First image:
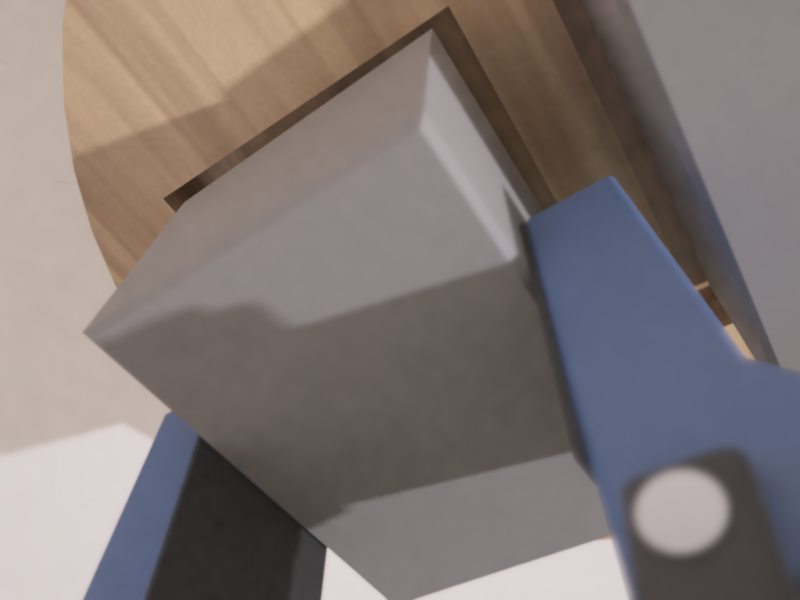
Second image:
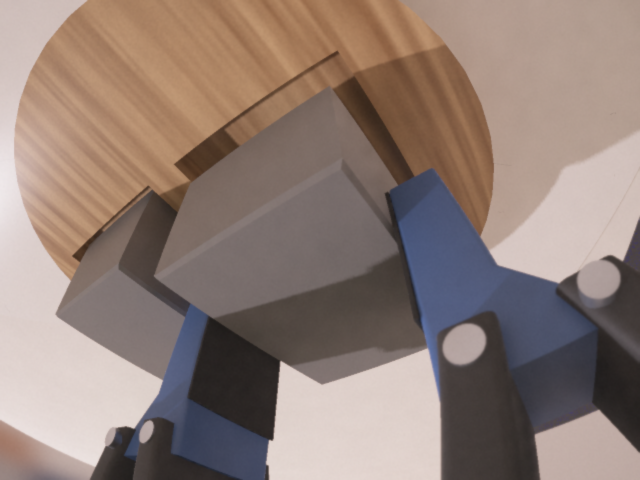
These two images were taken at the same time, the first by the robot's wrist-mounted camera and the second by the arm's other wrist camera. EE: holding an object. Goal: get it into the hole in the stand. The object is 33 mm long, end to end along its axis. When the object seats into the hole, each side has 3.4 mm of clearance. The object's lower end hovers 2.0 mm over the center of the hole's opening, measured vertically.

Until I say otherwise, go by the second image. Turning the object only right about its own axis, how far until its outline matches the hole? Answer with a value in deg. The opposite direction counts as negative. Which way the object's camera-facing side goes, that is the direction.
1

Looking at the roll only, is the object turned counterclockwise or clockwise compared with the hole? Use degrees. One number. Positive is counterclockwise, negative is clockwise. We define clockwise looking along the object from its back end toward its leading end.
1

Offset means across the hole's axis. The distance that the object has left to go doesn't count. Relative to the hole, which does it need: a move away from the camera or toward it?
toward

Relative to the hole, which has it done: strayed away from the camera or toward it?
away
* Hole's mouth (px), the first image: (416, 283)
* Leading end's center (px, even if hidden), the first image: (416, 275)
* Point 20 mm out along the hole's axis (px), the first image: (410, 364)
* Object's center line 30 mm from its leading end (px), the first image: (405, 413)
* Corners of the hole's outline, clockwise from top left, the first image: (162, 198), (448, 5), (643, 359), (397, 458)
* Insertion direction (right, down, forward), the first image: [0.06, -0.57, 0.82]
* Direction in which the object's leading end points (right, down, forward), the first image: [0.06, -0.57, 0.82]
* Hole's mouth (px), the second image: (321, 200)
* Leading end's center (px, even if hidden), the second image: (322, 213)
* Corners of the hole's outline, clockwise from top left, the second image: (173, 164), (337, 50), (445, 235), (312, 295)
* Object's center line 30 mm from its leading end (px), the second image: (327, 303)
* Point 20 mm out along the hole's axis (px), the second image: (325, 254)
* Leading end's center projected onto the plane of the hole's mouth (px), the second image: (322, 208)
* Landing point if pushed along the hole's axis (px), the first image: (416, 269)
